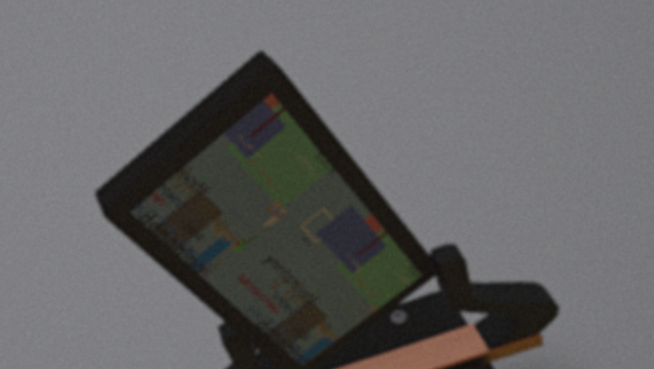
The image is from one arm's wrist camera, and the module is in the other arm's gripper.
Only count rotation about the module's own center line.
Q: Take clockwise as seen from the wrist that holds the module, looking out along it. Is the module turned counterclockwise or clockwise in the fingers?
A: Clockwise
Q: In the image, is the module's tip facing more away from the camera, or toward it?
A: Toward
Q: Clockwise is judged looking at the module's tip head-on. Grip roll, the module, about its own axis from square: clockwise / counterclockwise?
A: Counterclockwise
